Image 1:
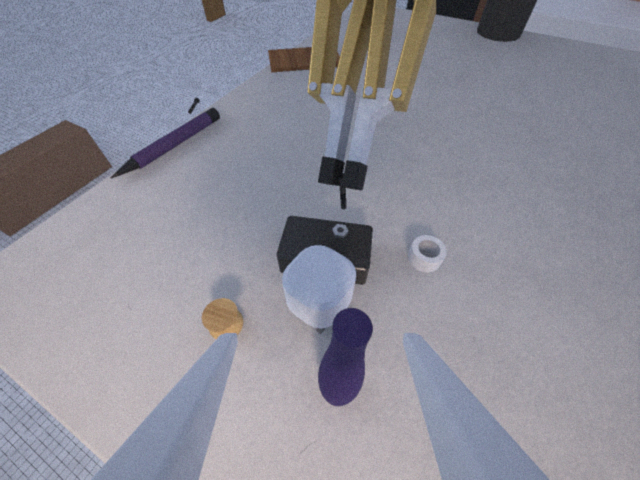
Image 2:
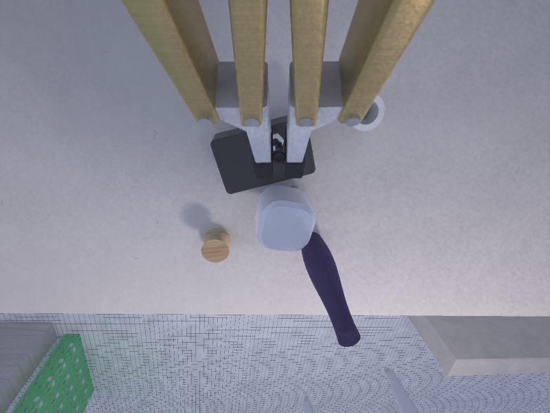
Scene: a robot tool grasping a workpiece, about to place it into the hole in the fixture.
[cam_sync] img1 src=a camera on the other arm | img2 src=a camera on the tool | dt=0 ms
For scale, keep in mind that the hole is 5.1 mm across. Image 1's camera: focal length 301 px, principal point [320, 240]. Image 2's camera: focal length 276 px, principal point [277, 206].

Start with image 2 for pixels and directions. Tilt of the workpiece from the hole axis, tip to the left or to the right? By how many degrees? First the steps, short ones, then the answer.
Tip at [278, 144]
20 mm back along its center line: [278, 154]
If it were straight, that would be at [283, 153]
The difference has a component of 4.3 px to the left
At about 1.95 px/mm, that's 4.3 / 1.95 = 2.2 mm
Its rear end leans asin(2.2 / 20) = 6° that way, so its tip points to the right
Answer: 6 degrees right
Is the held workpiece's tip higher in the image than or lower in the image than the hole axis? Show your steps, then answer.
Tip at [278, 144], hole at [275, 142]
Gap along the axis ≈ 20.2 mm
Pushed straight in, it lands at [275, 137]
Its miss has a component of 5.1 px toward the top of the picture
Scale that way ≈ 1.56 px/mm
Offset = 5.1 / 1.56 = 3.3 mm
Answer: higher
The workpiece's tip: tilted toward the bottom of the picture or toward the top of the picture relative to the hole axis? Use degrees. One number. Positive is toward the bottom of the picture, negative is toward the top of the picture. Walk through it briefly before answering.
Tip at [278, 144]
20 mm back along its center line: [278, 154]
If it were straight, that would be at [283, 153]
The difference has a component of 0.0 px toward the bottom of the picture
At about 1.92 px/mm, that's 0.0 / 1.92 = 0.0 mm
Its rear end leans asin(0.0 / 20) = 0° that way
Answer: 0
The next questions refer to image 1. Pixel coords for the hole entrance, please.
[340, 229]
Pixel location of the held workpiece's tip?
[343, 207]
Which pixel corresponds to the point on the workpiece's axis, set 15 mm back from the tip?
[342, 190]
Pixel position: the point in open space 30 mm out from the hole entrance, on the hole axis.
[343, 200]
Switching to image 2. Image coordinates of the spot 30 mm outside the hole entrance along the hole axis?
[280, 154]
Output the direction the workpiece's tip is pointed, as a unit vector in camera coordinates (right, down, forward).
[0.00, -0.44, 0.90]
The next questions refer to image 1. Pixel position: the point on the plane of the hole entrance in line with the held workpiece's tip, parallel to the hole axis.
[341, 226]
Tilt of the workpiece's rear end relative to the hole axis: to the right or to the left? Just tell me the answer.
left
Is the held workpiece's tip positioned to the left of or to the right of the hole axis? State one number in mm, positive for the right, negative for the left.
+0.9
